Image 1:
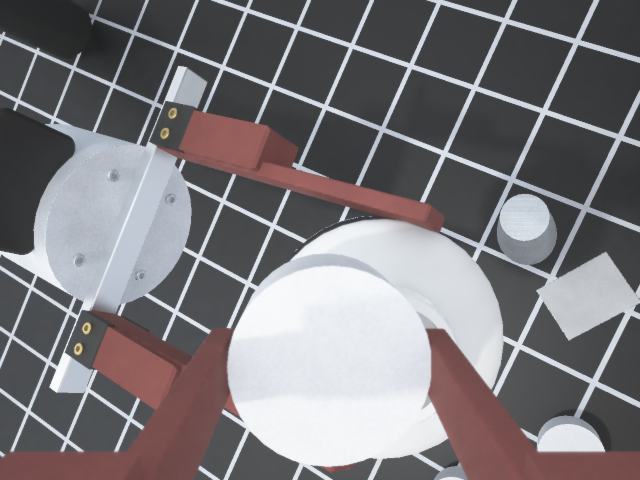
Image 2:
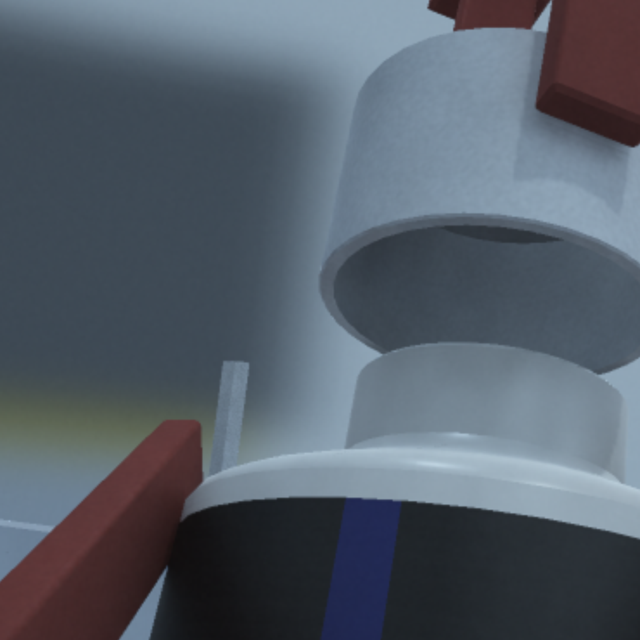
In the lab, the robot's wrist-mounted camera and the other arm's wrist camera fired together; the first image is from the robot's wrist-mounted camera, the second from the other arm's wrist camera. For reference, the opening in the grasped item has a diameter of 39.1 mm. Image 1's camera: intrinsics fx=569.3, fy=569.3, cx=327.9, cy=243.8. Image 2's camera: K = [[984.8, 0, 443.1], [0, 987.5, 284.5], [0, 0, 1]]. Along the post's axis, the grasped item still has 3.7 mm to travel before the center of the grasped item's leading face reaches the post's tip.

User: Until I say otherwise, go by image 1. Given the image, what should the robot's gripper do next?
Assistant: Move the grasped item 14.9 mm right and 11.5 mm to the far side. Then guide it straight on.
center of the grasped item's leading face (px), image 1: [325, 336]
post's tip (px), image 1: [390, 362]
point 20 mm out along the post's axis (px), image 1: [401, 388]
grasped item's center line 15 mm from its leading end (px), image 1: [328, 352]
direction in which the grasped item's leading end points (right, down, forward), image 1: [-0.04, -0.09, 1.00]
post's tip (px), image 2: [491, 397]
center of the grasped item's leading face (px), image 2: [491, 312]
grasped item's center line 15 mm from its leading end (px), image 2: [502, 210]
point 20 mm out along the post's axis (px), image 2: [506, 269]
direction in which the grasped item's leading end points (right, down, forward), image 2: [-0.12, 0.87, -0.48]
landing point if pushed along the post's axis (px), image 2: [488, 340]
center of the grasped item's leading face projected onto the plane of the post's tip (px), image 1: [325, 333]

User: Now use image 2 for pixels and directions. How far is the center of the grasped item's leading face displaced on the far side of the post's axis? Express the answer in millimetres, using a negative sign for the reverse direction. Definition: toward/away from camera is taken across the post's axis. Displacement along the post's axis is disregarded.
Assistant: -18.8
